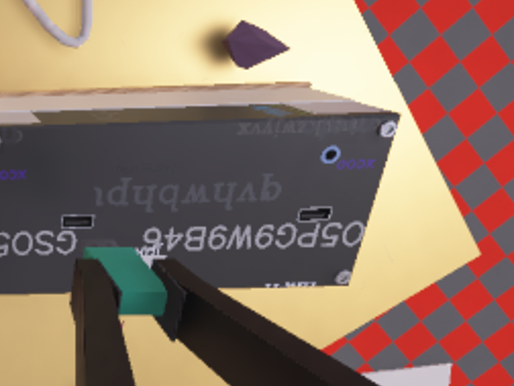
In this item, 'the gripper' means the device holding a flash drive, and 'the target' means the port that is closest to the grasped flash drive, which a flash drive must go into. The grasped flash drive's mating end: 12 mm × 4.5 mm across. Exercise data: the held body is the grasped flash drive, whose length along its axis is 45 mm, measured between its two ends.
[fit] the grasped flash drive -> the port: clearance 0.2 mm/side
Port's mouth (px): (77, 221)
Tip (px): (97, 245)
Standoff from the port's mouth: 27.3 mm
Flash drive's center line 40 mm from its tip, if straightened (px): (134, 295)
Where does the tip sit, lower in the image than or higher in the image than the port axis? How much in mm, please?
Higher, 1.1 mm
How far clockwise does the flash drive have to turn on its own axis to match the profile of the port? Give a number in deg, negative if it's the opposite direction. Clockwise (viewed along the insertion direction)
-2
